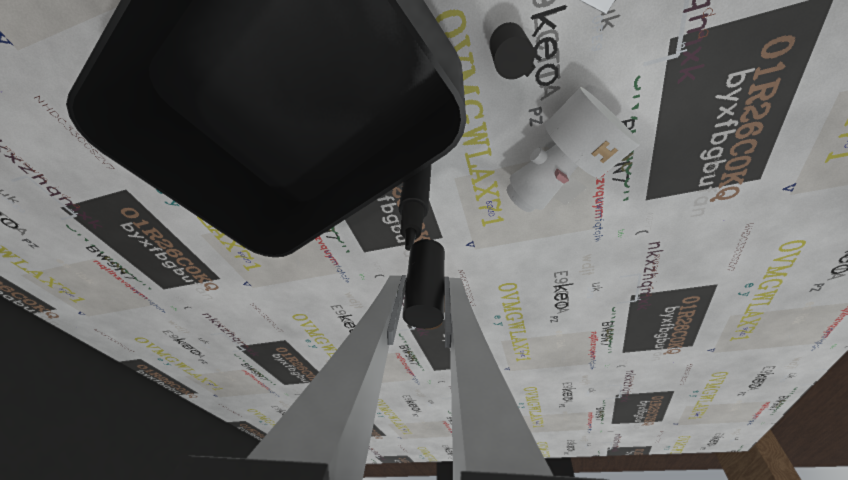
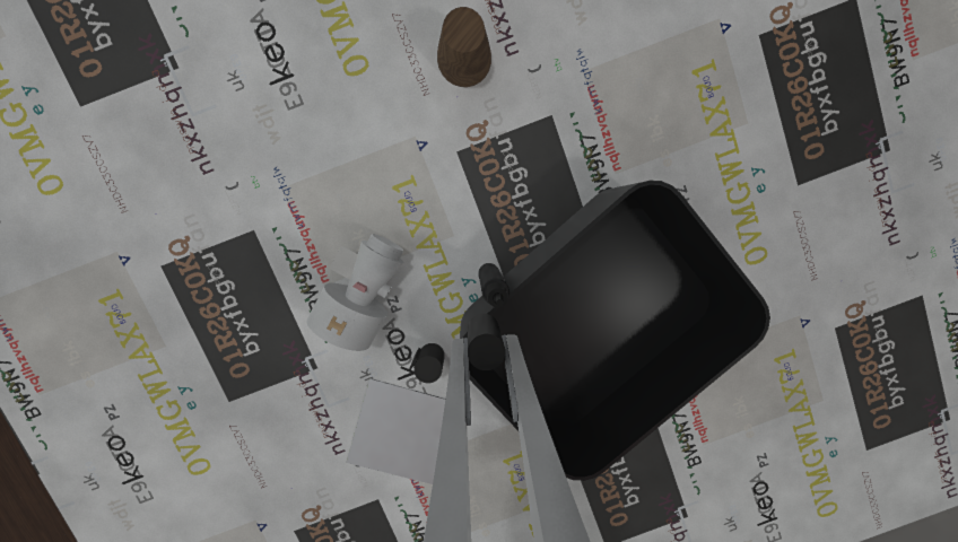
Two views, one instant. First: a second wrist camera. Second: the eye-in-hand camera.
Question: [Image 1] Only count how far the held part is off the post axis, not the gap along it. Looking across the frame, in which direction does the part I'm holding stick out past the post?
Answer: To the right.
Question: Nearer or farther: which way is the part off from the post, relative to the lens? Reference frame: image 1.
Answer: Nearer
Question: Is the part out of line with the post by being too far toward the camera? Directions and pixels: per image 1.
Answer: Yes
